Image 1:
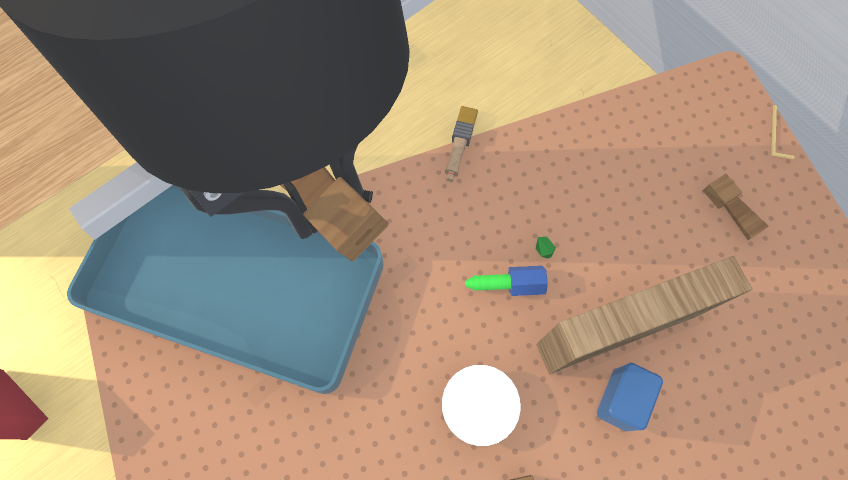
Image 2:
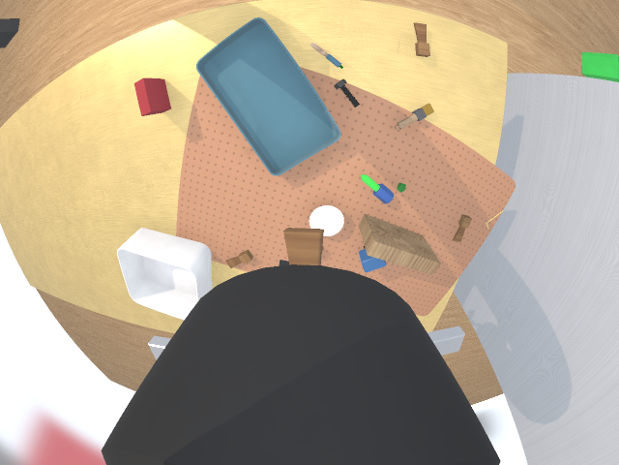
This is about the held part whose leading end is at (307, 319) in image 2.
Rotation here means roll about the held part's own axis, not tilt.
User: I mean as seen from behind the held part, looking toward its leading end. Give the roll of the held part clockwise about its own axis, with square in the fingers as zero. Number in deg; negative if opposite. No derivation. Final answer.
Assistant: 14

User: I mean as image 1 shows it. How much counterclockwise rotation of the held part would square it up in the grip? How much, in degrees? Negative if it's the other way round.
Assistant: -14
